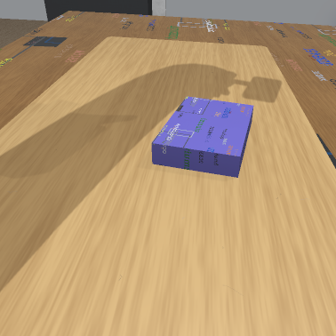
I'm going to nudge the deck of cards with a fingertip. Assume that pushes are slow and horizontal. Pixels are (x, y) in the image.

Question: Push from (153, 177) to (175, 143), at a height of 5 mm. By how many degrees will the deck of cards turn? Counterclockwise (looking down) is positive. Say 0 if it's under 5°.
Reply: -17

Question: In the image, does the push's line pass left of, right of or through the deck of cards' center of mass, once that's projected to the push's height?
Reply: Left of it

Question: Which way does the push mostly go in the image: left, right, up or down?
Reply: up
